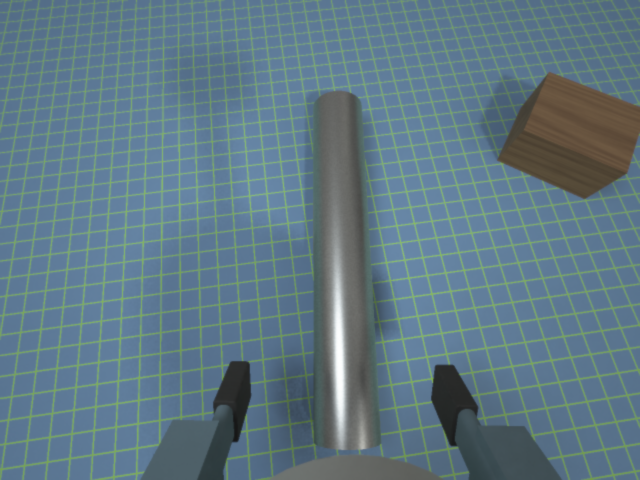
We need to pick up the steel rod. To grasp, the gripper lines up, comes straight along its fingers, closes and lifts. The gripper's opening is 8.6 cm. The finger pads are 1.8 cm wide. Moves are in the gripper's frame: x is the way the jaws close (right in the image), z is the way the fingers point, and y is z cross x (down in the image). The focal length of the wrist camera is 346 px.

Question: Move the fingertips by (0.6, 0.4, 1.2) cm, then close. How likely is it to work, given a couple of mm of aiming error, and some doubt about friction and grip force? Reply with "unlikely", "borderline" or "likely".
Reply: unlikely
